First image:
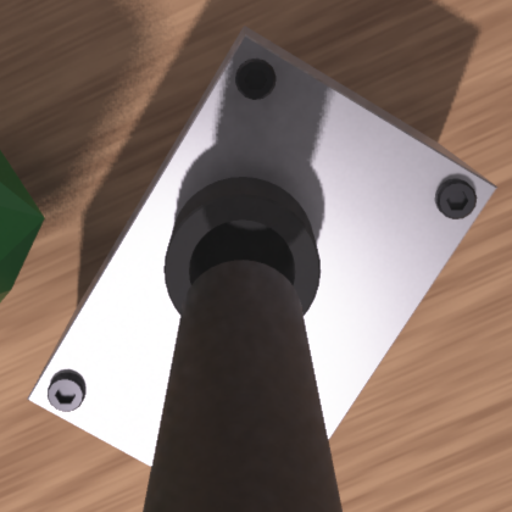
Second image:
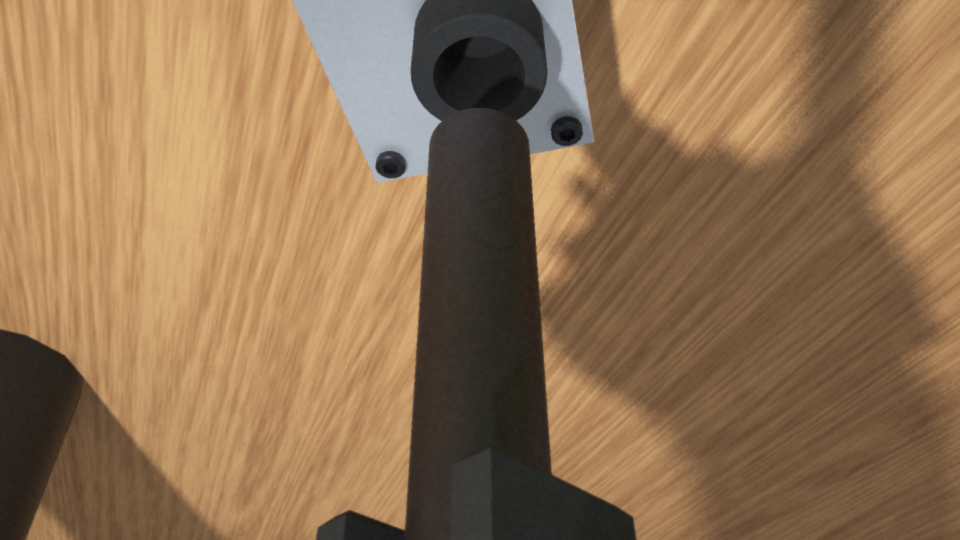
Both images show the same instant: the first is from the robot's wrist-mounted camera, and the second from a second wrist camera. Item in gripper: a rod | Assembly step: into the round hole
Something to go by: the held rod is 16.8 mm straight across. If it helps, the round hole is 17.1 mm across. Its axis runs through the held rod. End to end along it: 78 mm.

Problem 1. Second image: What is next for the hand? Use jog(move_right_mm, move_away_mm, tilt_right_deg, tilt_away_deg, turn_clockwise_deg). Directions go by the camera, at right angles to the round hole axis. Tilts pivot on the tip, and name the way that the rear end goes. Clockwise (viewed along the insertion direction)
jog(0.1, 0.1, 0, 0, 0)
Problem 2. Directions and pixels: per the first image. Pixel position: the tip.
(241, 318)
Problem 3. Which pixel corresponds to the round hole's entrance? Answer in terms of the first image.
(242, 271)
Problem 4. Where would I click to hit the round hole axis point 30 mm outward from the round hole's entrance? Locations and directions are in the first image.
(241, 347)
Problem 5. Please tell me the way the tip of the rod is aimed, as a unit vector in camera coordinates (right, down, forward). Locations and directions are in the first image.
[0.00, -0.17, 0.99]
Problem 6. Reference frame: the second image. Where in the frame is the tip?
(479, 148)
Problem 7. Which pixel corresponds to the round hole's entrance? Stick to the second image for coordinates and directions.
(479, 77)
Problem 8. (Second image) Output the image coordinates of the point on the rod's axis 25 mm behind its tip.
(479, 260)
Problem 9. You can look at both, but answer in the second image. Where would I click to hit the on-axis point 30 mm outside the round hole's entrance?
(479, 189)
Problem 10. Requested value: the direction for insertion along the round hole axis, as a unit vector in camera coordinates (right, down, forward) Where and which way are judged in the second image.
[0.00, -0.76, 0.65]
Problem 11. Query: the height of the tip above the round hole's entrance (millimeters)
20.2 mm
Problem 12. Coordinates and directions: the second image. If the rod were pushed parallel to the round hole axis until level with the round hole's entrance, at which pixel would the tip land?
(478, 77)
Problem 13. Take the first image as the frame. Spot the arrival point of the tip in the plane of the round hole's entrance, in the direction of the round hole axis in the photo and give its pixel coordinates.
(242, 272)
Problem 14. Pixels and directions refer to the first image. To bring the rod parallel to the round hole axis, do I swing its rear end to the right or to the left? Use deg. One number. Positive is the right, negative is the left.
0
